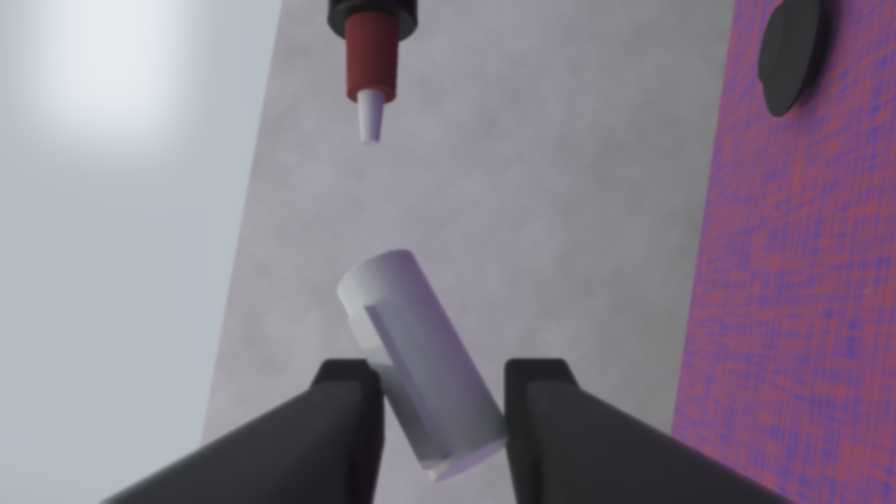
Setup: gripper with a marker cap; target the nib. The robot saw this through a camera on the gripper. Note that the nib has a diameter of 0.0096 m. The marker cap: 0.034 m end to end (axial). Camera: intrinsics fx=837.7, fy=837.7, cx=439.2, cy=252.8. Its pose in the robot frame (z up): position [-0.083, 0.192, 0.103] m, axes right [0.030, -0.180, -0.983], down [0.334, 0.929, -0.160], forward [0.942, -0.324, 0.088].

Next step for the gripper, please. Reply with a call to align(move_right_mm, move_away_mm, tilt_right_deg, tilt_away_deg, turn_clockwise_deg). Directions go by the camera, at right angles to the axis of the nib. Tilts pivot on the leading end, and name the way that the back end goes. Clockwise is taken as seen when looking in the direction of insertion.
align(-1.2, 1.8, -27, 12, 0)
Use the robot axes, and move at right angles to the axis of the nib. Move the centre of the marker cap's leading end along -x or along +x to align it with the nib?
+x
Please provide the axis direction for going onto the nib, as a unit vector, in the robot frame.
[-0.09, -0.98, 0.18]
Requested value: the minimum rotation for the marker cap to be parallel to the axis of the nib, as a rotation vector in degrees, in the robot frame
[28, -4, -7]
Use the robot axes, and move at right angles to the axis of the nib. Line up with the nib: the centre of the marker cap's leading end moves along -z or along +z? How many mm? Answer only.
1.4 mm +z
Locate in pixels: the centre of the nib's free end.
(370,143)
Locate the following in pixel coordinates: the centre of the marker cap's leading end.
(375,272)
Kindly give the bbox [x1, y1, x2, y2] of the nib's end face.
[362, 140, 379, 146]
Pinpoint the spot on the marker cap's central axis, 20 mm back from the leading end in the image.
(432,379)
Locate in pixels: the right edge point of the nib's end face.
(379,143)
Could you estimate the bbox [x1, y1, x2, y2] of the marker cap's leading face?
[336, 247, 413, 296]
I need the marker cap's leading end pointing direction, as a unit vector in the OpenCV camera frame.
[-0.46, -0.81, 0.35]
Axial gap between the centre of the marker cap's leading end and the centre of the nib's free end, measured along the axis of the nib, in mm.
23.0 mm
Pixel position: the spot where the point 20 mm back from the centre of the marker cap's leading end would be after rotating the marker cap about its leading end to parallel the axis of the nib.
(373,397)
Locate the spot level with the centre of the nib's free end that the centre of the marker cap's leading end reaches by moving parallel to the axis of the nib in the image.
(377,139)
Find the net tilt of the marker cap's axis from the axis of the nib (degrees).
29
